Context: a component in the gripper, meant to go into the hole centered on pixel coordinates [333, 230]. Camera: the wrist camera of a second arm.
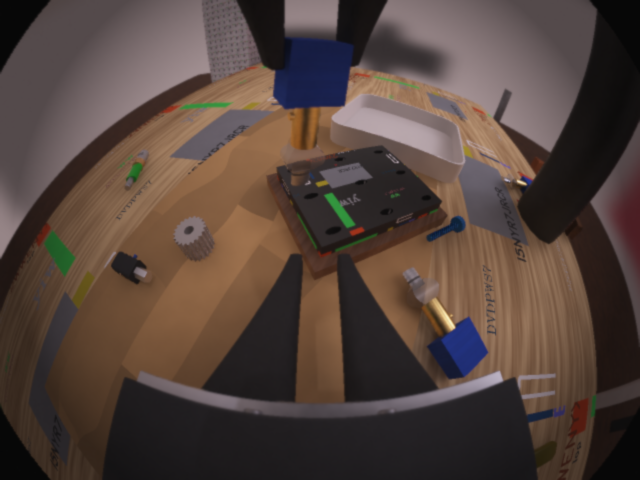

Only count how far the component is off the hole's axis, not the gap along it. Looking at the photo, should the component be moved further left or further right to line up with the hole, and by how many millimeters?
Further right, 21.0 mm
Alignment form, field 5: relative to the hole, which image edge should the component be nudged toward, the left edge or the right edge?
Right edge
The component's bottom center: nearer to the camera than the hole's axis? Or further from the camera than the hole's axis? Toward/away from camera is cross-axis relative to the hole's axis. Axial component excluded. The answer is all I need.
Further
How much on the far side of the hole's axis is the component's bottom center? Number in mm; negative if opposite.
12.3
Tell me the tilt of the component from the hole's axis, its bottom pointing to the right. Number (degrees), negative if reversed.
-5
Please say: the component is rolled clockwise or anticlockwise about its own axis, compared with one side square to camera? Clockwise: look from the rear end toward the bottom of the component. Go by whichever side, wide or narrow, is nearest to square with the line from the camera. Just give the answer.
Anticlockwise
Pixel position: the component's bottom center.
(300, 182)
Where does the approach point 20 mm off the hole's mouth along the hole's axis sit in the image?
(336, 207)
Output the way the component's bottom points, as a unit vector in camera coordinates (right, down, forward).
[-0.13, 0.58, 0.80]
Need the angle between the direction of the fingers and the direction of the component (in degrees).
5°
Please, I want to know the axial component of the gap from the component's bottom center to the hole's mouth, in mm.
26.6 mm
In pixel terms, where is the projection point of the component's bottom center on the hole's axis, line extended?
(337, 199)
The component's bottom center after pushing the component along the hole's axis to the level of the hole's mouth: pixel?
(300, 214)
